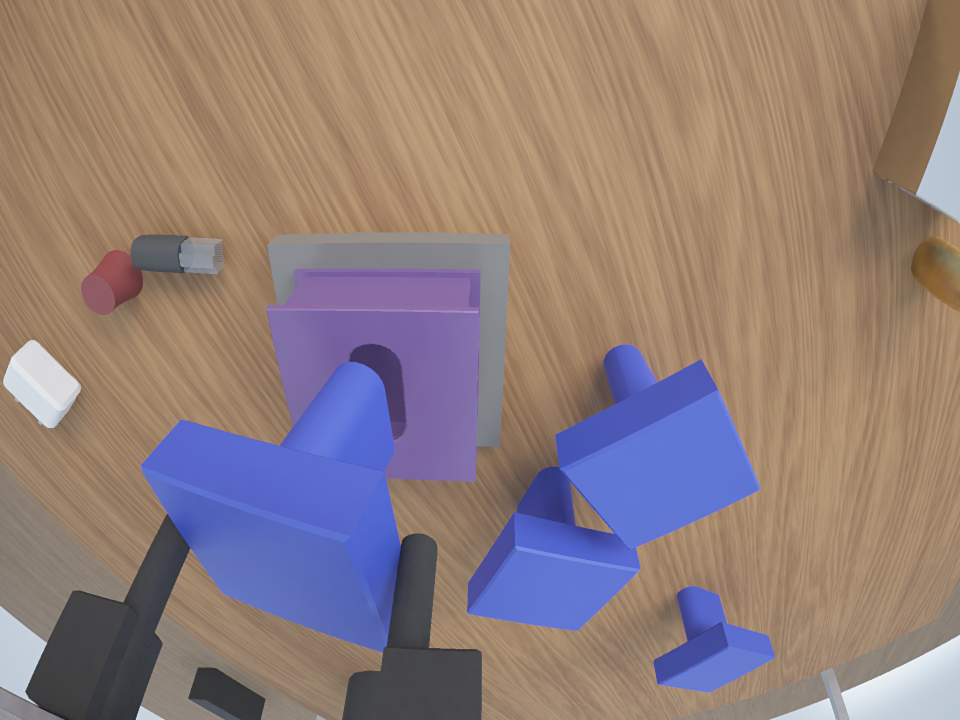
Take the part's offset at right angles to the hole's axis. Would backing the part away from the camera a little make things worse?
No
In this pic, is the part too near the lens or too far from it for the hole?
Too near
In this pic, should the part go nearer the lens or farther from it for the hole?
Farther
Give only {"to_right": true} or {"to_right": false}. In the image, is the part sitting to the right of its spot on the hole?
{"to_right": false}
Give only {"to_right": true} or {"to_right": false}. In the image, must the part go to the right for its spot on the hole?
{"to_right": true}
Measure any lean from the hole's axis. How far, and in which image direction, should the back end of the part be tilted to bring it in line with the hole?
12° to the right
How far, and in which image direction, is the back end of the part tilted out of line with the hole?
12° to the left
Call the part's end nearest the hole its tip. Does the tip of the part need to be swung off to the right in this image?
No.
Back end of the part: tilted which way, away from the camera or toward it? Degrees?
Away from the camera, 7°
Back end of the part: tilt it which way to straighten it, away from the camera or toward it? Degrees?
Toward the camera, 7°
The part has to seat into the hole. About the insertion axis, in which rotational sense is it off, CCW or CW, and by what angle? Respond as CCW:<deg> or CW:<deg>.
CCW:2
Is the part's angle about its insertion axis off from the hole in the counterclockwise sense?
Yes.
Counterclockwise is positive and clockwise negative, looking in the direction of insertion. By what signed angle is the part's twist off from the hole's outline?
+2°
